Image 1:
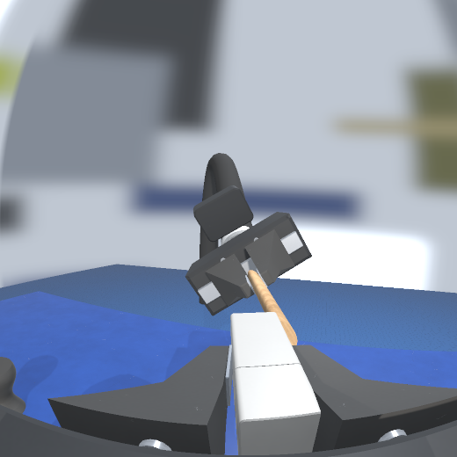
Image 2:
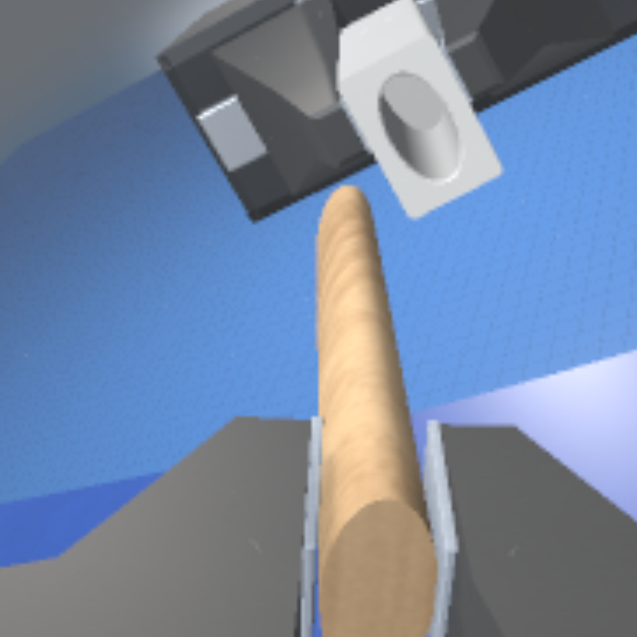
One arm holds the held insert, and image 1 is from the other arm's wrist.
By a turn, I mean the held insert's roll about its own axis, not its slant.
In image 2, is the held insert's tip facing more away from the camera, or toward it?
Away
